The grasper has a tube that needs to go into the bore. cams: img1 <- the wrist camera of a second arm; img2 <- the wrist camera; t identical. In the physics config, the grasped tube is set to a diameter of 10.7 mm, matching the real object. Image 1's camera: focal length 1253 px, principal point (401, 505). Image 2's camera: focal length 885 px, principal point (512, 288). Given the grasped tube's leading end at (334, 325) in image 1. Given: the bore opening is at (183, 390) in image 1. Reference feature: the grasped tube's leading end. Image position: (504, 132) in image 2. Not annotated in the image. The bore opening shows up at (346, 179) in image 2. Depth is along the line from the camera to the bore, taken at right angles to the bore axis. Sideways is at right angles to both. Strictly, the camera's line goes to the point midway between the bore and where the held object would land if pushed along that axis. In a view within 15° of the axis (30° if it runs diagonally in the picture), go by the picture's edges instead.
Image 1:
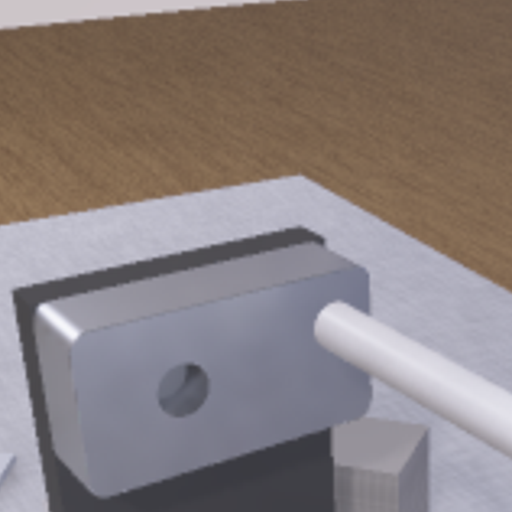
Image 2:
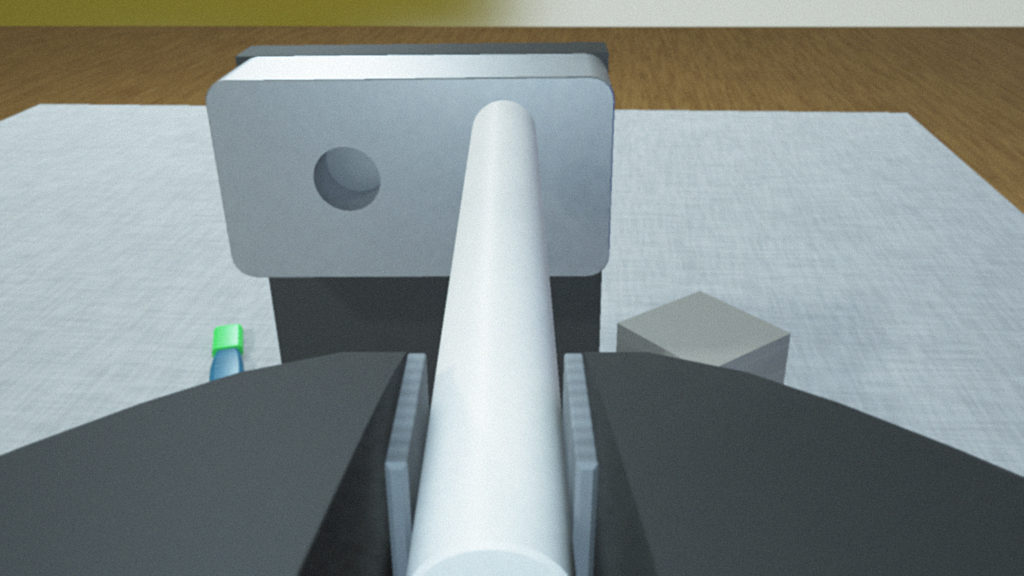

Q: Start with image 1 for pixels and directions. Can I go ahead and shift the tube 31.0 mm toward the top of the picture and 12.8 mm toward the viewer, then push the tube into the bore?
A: No. That move goes the wrong way. Move the tube 31.0 mm toward the bottom of the picture and 12.8 mm toward the viewer. Then push it straight in.
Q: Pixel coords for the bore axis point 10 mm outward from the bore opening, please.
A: (204, 407)
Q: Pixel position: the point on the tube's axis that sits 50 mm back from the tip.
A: (478, 406)
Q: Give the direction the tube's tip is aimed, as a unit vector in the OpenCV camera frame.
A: [-0.59, -0.41, 0.69]
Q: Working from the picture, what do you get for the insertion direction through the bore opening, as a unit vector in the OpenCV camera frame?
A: [-0.57, -0.42, 0.71]
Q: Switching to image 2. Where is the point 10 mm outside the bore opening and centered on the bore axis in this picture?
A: (336, 197)
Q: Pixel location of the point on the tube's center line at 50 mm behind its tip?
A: (500, 251)
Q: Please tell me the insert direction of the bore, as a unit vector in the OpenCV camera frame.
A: [0.03, -0.44, 0.90]
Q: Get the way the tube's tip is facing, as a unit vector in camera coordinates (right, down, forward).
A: [0.00, -0.43, 0.90]
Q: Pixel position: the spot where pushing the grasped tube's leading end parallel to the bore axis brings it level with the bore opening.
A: (507, 109)
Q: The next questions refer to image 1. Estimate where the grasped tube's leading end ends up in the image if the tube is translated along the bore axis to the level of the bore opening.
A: (299, 304)
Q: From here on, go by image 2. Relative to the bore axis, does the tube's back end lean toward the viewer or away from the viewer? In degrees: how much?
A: Toward, 1 degree
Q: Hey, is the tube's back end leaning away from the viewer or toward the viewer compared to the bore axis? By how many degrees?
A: Toward, 1 degree
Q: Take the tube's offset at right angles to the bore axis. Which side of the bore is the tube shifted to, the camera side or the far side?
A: The camera side, 24.7 mm.
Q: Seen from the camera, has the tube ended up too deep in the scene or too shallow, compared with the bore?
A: Too shallow
